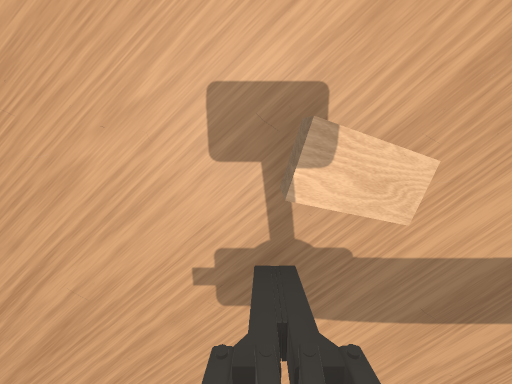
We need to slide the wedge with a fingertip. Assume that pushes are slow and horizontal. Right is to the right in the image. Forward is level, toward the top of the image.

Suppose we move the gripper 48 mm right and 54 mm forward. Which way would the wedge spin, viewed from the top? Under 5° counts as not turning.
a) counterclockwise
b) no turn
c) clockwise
a

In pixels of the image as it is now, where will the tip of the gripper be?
[368, 191]

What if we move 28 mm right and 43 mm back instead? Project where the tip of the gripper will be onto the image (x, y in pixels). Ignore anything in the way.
[317, 341]

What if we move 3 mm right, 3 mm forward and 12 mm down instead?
[278, 265]

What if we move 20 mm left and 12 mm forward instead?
[240, 263]
